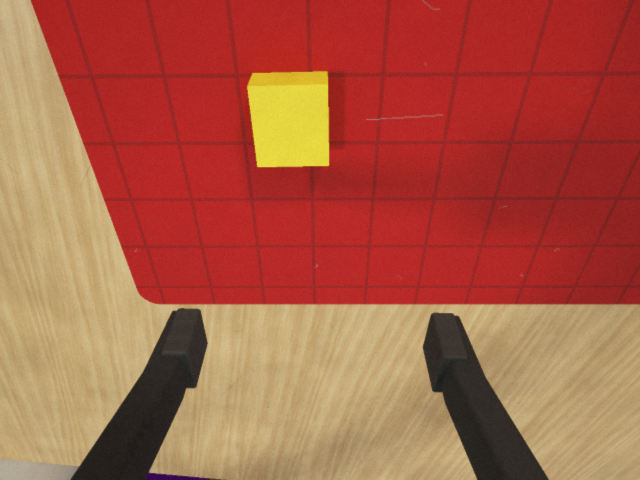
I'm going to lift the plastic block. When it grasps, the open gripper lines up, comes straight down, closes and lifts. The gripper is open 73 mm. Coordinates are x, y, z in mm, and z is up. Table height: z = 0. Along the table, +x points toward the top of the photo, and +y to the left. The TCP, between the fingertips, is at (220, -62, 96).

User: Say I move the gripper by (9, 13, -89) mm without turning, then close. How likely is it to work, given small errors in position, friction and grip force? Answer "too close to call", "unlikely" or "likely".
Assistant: too close to call
